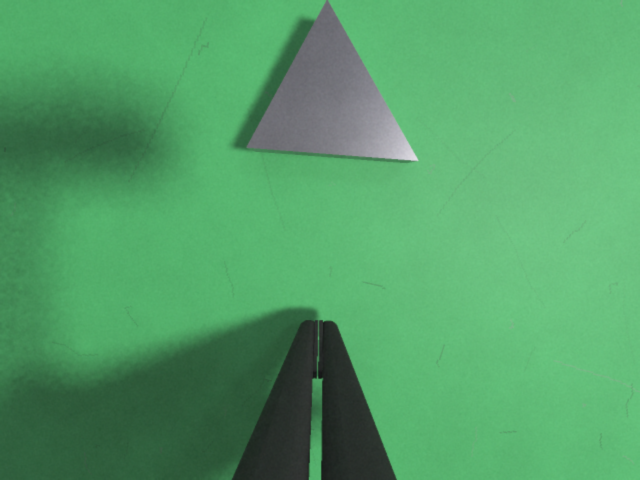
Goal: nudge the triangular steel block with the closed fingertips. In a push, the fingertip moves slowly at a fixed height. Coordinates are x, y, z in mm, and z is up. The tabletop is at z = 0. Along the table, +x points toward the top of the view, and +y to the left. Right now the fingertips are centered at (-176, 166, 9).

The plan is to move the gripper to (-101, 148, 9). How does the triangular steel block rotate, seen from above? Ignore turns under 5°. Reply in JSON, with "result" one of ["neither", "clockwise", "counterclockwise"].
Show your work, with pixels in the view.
The push goes from (318, 323) to (377, 95).
In the view, it goes mostly up.
The center of mass is at (330, 109).
The push's line passes right of the center of mass.
Pushing up, right of the center of mass, turns it counterclockwise.
Answer: {"result": "counterclockwise"}
